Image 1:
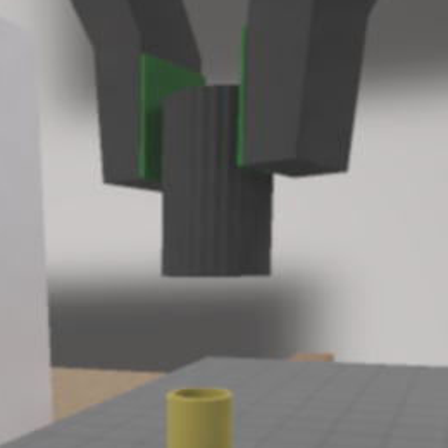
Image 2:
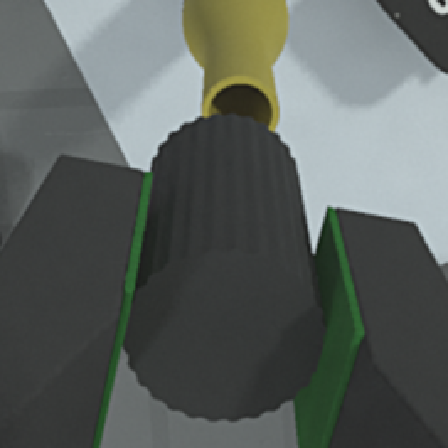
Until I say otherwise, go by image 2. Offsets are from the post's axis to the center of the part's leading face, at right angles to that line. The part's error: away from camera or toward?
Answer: Away from the camera.

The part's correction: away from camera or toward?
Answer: Toward the camera.

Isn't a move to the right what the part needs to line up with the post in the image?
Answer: Yes

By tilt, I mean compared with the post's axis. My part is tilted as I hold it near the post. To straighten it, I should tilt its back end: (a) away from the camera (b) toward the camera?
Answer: b

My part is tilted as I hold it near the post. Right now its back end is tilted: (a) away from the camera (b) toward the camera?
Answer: a
